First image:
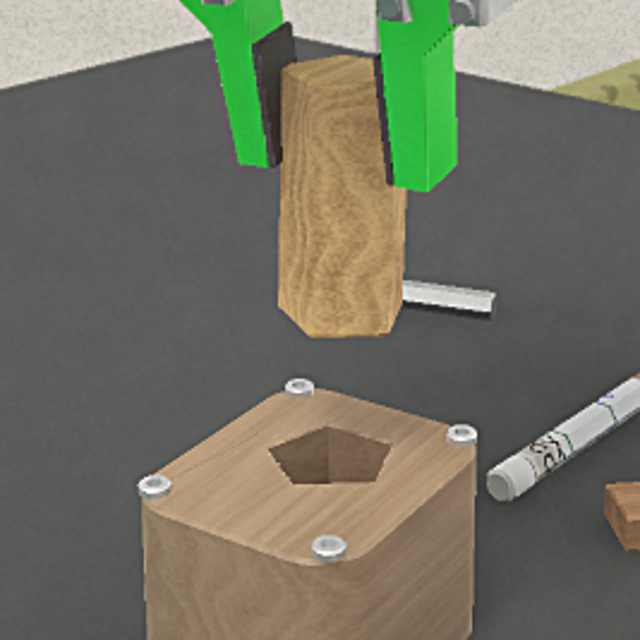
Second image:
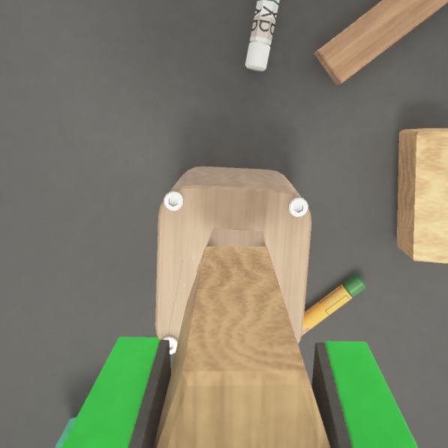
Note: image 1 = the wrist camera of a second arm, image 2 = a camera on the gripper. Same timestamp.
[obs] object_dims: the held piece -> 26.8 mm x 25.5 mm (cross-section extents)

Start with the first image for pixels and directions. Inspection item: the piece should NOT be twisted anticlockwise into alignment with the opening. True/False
True
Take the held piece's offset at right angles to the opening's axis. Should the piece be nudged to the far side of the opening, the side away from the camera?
No
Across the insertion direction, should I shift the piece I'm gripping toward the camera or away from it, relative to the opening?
I should shift it toward the camera.
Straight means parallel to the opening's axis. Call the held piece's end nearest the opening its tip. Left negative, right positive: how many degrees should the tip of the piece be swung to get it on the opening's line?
2°
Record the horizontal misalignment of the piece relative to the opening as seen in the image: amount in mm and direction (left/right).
2.6 mm right
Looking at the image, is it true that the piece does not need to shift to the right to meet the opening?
Yes
